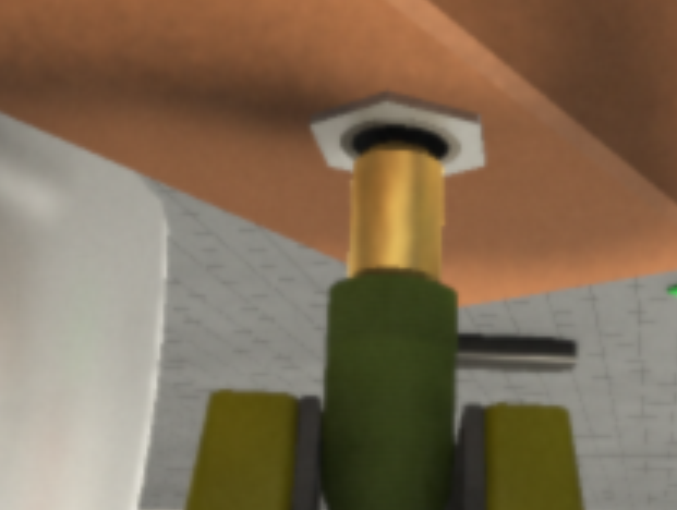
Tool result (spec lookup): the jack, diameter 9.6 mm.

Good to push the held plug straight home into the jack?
Yes. It's lined up and straight, so push it straight in.
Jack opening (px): (400, 146)
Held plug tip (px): (399, 156)
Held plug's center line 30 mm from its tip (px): (387, 461)
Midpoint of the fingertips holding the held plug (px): (387, 451)
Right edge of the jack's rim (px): (449, 149)
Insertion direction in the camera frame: [0.03, -0.98, 0.17]
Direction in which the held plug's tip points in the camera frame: [0.03, -0.98, 0.17]
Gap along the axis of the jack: 1.1 mm
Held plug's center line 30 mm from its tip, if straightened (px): (387, 461)
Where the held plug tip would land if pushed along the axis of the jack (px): (399, 145)
